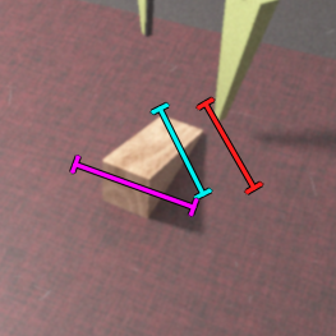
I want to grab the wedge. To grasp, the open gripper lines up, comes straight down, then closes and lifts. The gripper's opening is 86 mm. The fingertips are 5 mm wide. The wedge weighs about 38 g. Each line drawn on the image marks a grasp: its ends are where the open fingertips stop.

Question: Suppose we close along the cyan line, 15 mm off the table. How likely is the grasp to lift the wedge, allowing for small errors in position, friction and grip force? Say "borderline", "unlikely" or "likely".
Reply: unlikely
